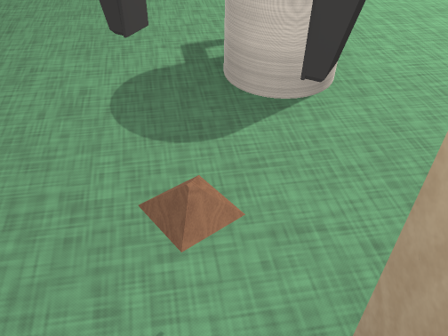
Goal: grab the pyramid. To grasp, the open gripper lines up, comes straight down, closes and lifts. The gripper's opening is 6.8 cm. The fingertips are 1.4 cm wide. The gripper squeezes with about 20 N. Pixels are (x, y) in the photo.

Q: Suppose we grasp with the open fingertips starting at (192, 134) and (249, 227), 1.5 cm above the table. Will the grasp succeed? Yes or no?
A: No
